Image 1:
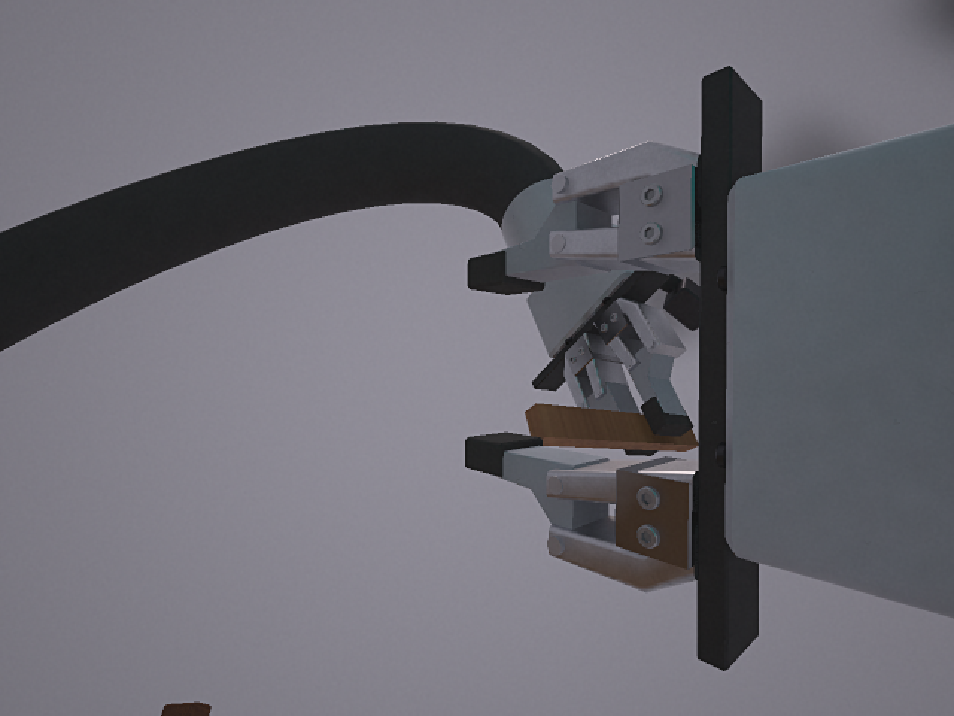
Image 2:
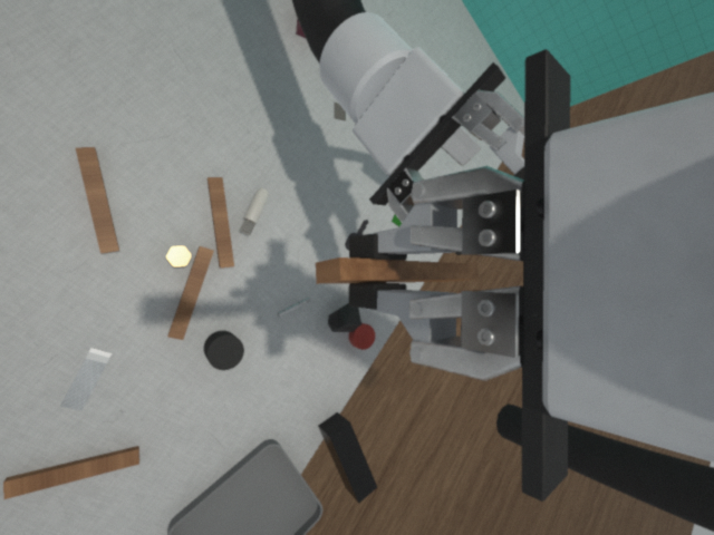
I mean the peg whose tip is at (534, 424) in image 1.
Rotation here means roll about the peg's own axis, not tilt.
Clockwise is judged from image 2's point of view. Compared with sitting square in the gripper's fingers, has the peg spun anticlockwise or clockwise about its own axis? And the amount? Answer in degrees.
7° anticlockwise
